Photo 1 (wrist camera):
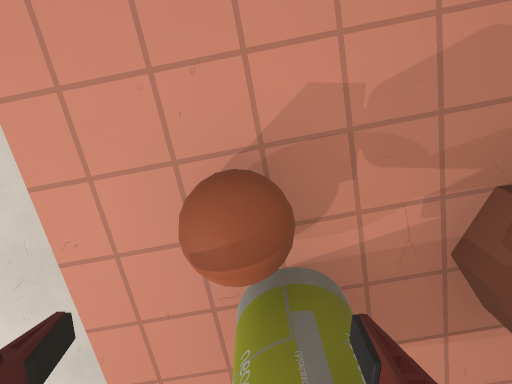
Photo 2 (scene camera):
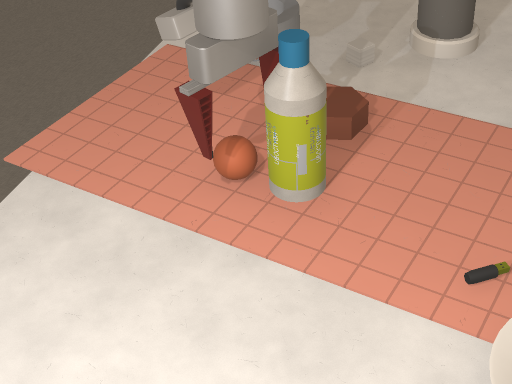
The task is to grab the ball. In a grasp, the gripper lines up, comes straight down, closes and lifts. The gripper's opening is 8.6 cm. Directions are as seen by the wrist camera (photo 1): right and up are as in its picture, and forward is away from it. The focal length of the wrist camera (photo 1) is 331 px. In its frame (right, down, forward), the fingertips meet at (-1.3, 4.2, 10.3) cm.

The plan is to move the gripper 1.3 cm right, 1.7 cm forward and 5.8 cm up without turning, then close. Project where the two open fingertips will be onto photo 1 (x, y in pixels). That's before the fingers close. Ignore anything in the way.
(136, 146) and (372, 150)

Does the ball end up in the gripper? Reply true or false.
false
